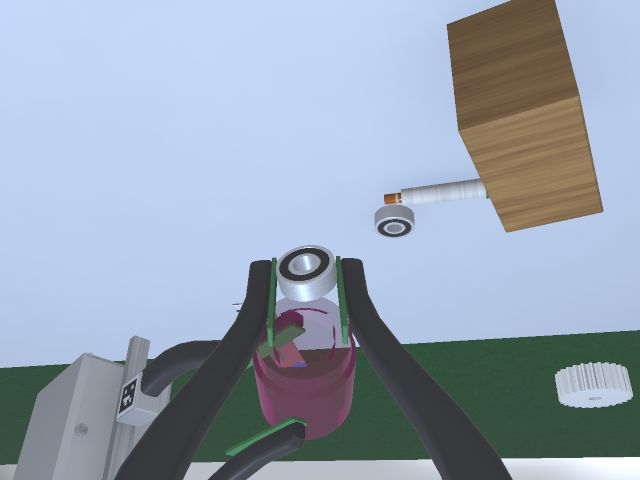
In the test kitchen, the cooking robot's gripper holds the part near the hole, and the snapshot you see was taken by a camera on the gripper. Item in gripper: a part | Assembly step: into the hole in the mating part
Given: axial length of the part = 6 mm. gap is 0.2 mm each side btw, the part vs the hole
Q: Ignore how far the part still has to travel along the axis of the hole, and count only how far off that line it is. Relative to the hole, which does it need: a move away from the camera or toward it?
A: toward

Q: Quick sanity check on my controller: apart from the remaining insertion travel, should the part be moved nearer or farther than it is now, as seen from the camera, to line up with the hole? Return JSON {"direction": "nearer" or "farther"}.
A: {"direction": "nearer"}

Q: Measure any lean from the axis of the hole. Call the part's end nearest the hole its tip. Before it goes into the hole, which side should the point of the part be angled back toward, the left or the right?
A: It should be angled back toward the left.

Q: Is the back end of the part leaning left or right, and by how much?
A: Left, 11°

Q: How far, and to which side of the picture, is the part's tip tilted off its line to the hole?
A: 11° to the right

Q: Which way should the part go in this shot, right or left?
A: It should go left.

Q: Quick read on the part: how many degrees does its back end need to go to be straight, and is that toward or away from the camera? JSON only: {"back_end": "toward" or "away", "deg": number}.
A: {"back_end": "toward", "deg": 13}

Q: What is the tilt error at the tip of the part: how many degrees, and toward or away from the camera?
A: 13° toward the camera

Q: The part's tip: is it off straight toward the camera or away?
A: Toward, by 13°.
